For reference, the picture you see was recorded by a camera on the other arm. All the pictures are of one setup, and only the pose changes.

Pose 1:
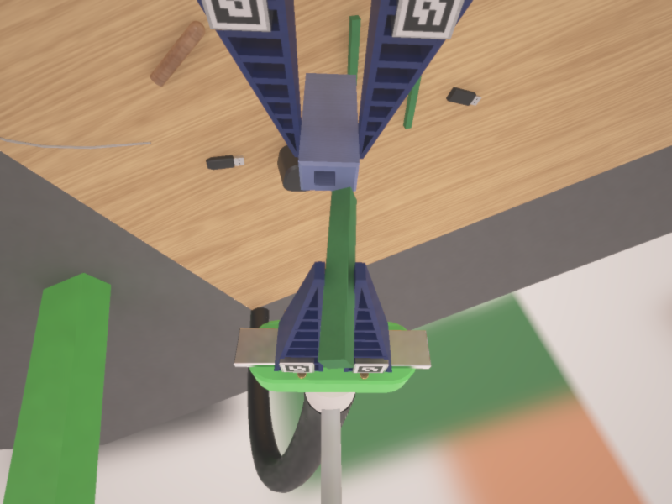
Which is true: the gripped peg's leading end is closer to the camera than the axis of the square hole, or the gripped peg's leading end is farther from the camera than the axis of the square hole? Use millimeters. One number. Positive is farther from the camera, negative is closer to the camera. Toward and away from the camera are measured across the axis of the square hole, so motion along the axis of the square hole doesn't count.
+3.8
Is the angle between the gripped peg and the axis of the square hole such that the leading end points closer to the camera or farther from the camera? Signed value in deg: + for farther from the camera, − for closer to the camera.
+5
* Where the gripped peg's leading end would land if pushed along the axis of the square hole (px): (344, 184)
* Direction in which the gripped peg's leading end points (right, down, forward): [0.05, -0.81, 0.58]
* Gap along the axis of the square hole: 6.4 mm

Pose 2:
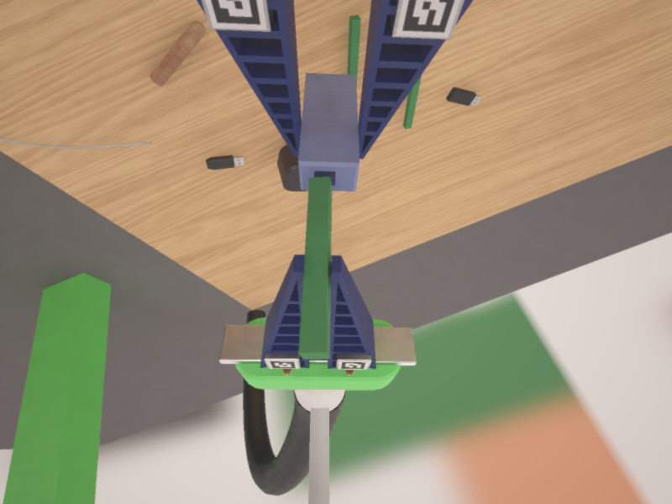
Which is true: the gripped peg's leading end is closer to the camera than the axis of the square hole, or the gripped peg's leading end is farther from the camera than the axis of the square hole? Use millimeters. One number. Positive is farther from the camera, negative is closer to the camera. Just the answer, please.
+0.3
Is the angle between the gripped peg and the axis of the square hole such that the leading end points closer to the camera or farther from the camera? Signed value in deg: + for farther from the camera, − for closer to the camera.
0
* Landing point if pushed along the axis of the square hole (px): (321, 178)
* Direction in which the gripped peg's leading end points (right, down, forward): [0.00, -0.86, 0.51]
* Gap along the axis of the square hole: 3.0 mm
